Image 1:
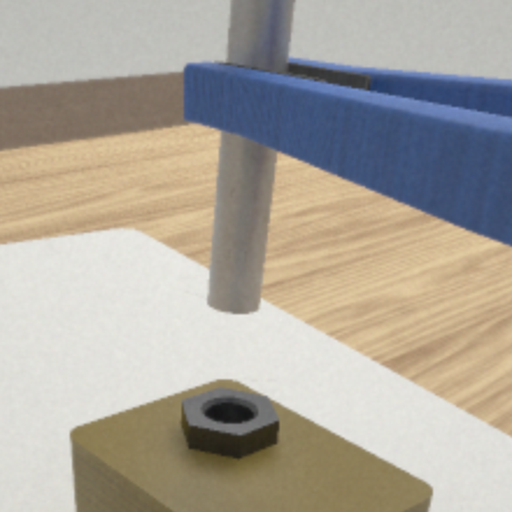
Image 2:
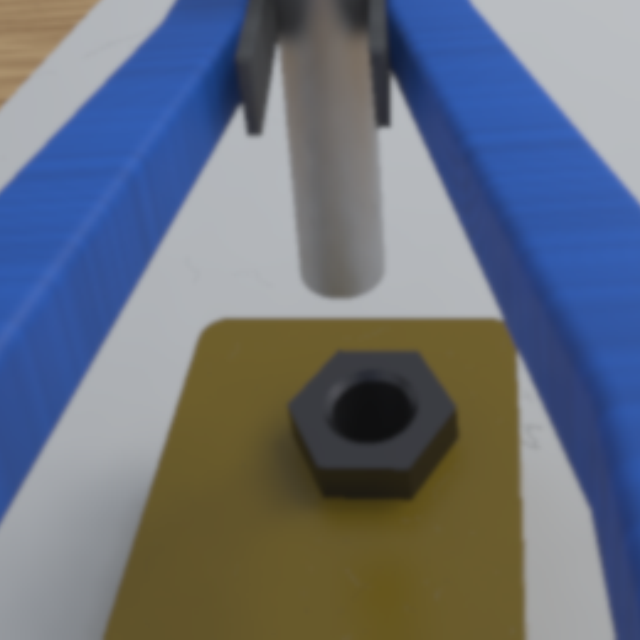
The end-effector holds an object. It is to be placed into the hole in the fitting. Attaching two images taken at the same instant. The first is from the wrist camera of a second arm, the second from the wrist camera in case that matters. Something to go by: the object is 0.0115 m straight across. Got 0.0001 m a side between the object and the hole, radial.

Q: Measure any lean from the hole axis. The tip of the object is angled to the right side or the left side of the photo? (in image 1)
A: It is angled to the left side.
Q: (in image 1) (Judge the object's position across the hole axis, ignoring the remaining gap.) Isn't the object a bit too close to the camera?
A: Yes
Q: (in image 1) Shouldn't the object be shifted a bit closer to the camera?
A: No
